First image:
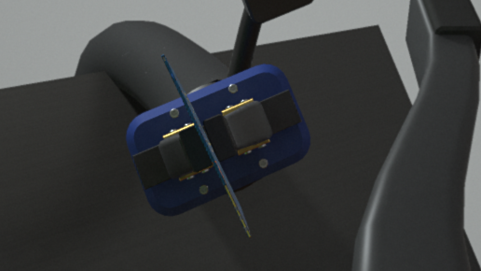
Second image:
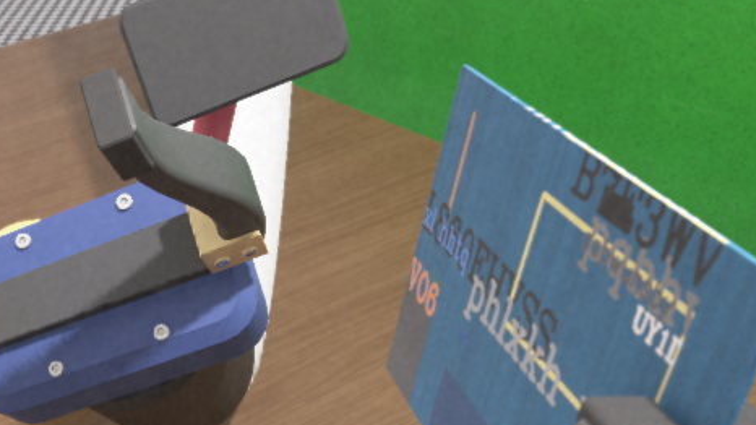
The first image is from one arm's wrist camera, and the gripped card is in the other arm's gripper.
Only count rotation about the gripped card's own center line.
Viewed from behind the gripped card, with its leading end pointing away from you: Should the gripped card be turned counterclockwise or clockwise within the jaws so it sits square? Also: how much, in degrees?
counterclockwise, 4.4°
